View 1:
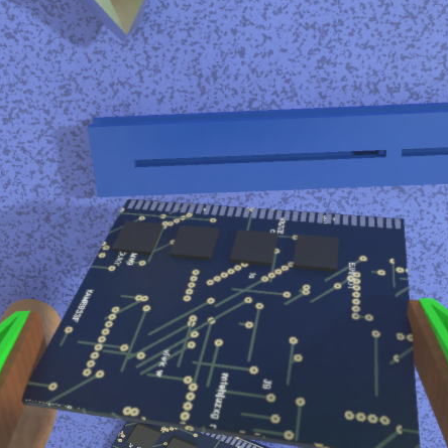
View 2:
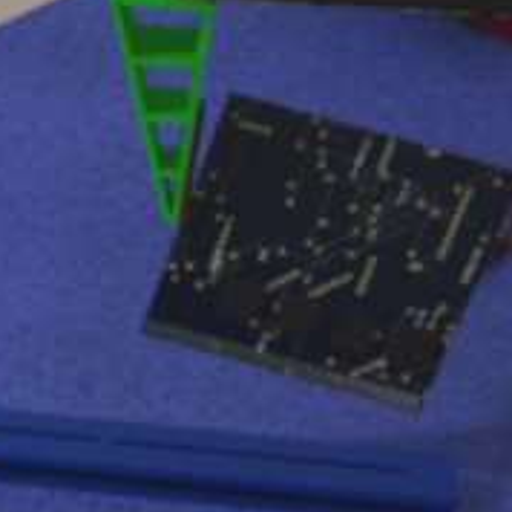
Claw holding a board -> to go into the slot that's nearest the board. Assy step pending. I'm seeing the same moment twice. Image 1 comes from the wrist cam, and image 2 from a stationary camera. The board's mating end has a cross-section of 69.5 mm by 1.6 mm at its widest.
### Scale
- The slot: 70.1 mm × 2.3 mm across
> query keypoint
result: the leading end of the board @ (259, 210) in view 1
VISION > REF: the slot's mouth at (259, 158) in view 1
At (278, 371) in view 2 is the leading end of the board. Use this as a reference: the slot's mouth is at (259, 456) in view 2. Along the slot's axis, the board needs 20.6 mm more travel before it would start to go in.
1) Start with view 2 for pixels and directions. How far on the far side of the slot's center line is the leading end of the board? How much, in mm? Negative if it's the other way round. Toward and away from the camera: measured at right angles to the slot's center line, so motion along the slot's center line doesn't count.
5

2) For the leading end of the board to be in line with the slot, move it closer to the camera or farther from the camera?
Closer

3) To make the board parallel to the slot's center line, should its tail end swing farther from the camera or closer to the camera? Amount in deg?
12° closer
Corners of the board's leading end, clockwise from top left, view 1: (132, 198), (397, 217), (397, 222), (133, 203)
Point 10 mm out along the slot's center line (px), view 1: (260, 173)
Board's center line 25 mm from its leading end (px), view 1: (241, 282)
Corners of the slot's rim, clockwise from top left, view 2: (117, 439), (403, 468), (404, 473), (117, 443)
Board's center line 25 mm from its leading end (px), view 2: (318, 274)
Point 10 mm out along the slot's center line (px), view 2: (266, 420)
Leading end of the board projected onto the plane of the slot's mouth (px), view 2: (263, 445)
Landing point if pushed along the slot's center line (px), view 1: (256, 176)

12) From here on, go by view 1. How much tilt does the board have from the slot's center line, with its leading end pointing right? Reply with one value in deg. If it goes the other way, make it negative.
12

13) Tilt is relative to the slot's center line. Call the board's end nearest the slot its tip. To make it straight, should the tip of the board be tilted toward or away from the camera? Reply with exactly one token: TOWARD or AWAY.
AWAY

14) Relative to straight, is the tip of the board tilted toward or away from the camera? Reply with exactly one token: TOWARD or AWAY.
TOWARD
